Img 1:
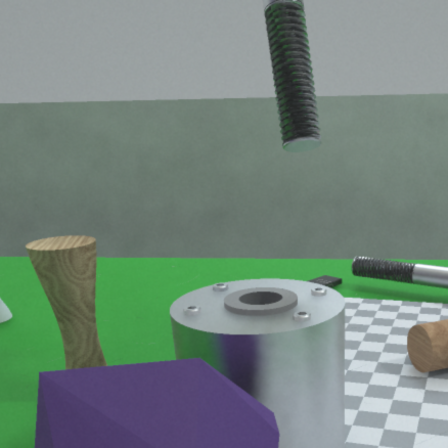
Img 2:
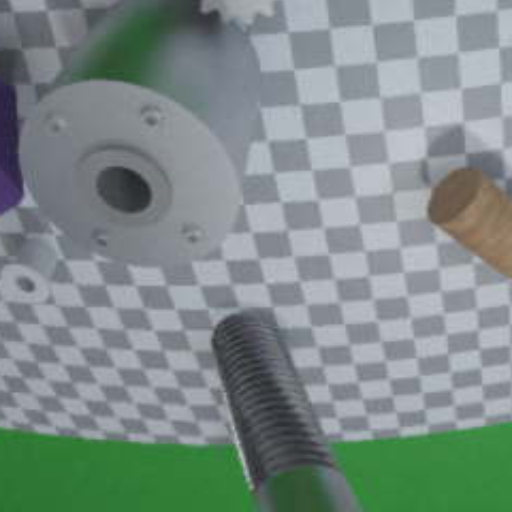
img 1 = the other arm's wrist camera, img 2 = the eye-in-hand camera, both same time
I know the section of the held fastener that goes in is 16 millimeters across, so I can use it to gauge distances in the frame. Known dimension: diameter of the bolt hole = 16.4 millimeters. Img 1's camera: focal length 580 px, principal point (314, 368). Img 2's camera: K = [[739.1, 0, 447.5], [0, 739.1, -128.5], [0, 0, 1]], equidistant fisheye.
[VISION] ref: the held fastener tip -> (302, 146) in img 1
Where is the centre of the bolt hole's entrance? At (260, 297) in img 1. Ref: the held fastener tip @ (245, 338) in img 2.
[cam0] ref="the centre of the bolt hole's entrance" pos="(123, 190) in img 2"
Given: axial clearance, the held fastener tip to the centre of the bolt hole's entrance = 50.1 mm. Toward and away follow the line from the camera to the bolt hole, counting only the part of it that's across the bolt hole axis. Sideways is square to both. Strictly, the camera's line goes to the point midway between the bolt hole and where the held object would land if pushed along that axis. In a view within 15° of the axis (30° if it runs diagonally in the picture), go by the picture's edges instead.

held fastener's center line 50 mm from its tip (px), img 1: (284, 14)
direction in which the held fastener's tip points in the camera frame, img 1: [0.13, 0.99, 0.08]
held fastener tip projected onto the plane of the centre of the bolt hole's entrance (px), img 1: (305, 271)

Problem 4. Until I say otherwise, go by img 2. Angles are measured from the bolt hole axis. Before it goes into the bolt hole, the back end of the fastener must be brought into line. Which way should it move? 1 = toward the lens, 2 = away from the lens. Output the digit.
2

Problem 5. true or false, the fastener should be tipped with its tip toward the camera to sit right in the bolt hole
true

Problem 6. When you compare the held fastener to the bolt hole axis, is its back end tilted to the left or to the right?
right

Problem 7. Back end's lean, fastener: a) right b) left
a
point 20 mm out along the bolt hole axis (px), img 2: (105, 235)
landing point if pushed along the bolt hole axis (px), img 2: (263, 204)
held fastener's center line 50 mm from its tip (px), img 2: (301, 492)
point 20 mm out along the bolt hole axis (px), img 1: (257, 244)

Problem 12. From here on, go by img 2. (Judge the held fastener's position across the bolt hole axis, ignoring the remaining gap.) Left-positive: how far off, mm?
-38 mm

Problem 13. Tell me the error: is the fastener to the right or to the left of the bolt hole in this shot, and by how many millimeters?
To the right, 38 millimeters

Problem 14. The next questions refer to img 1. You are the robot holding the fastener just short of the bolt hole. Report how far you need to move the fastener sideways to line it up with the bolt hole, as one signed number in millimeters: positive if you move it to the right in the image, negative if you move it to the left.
-18 mm

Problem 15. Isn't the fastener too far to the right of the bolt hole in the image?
Yes
